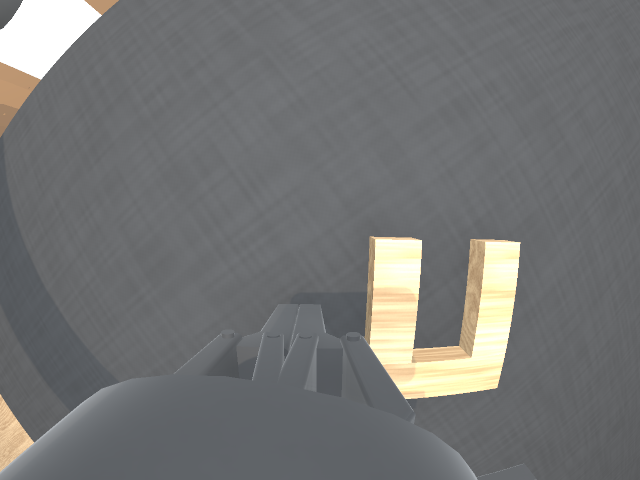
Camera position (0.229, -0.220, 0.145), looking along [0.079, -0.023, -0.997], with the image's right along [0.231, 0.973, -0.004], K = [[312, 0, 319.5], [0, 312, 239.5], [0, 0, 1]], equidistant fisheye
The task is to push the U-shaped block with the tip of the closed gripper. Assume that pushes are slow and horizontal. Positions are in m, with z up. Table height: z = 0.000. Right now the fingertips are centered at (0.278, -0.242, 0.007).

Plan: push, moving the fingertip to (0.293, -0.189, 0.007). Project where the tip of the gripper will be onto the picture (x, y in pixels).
(414, 329)

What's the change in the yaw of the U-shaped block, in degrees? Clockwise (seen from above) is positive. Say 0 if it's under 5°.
0

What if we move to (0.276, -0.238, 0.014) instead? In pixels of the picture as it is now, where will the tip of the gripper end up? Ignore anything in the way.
(305, 328)

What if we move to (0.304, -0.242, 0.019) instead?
(312, 388)

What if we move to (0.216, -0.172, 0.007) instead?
(417, 163)

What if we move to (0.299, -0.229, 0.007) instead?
(336, 360)

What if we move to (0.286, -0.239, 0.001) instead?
(310, 337)

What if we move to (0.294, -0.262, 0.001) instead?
(270, 360)
